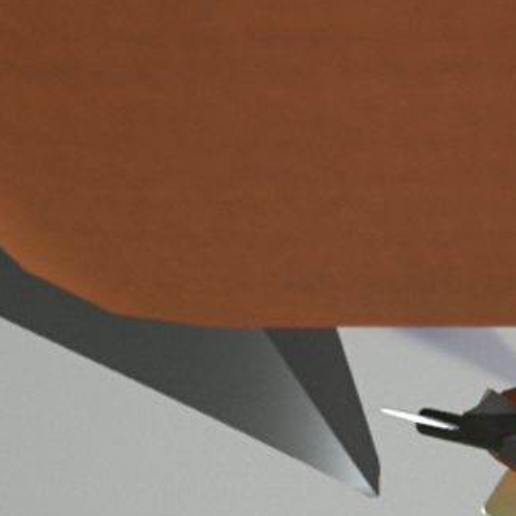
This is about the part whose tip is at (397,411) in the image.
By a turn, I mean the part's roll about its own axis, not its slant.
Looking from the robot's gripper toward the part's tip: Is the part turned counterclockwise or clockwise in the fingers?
Clockwise

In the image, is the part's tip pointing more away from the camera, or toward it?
Toward

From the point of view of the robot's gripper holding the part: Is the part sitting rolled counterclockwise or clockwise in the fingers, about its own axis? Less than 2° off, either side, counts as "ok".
Clockwise
